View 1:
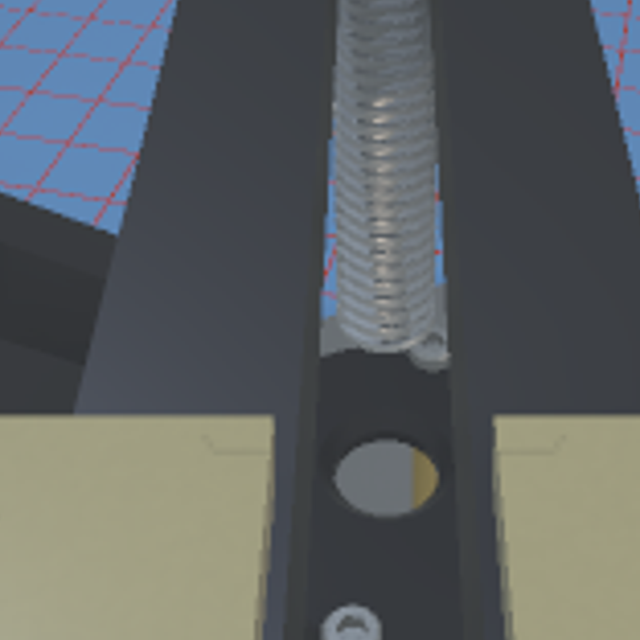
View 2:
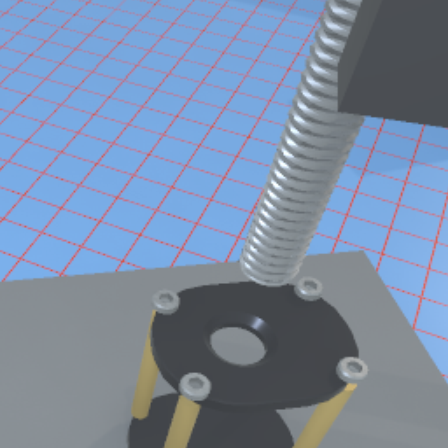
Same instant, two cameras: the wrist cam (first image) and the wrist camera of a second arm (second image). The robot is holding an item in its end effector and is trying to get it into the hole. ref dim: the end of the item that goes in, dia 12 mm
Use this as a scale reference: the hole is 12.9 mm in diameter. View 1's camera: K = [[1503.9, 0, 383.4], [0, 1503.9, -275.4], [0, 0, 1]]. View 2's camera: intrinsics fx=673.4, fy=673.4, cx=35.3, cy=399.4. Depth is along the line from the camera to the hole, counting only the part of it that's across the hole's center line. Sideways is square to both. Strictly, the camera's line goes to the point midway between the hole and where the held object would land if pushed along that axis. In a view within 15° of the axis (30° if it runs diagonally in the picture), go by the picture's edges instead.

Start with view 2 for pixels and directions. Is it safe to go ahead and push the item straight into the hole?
Yes. It's lined up and straight, so slide it straight in.
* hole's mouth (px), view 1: (386, 461)
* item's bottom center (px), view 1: (385, 319)
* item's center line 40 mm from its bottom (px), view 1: (385, 25)
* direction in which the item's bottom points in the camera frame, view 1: [0.00, 0.94, 0.34]
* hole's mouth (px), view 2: (240, 338)
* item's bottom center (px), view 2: (267, 267)
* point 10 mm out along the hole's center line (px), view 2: (252, 307)
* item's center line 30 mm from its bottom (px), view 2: (319, 132)
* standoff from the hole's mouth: 21.6 mm
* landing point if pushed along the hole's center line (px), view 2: (239, 338)
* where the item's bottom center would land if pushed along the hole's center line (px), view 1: (385, 460)
